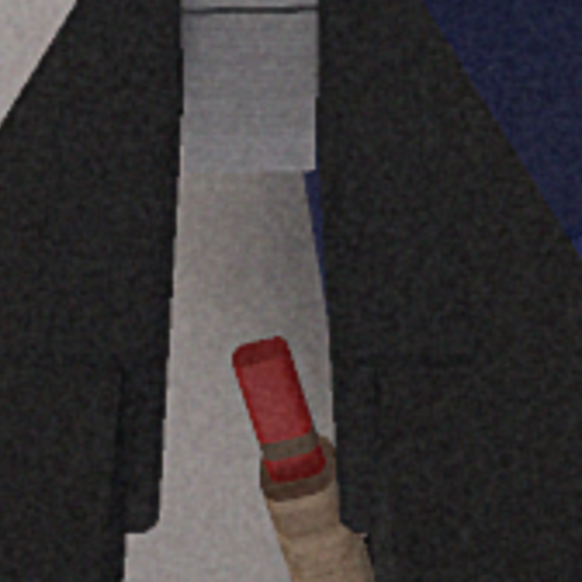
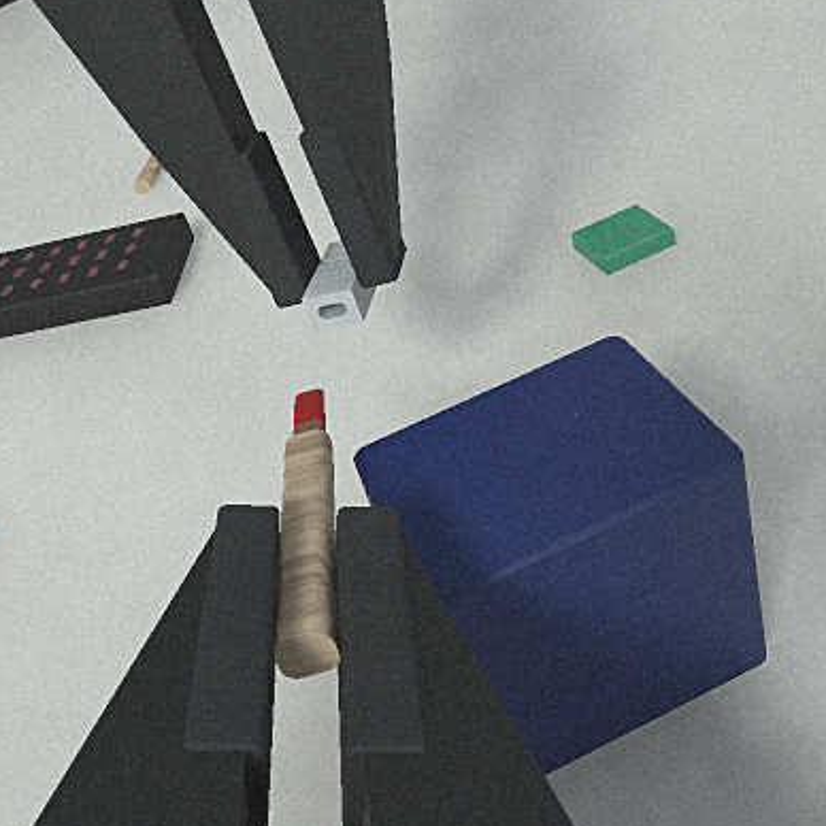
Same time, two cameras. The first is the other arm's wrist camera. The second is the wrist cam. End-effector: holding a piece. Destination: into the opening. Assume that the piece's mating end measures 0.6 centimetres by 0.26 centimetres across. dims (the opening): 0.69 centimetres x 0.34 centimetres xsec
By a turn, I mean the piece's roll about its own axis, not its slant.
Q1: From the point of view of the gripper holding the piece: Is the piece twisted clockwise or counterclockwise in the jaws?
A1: Counterclockwise
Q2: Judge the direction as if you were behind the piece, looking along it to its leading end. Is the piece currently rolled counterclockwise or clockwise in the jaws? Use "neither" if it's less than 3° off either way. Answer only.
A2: Counterclockwise
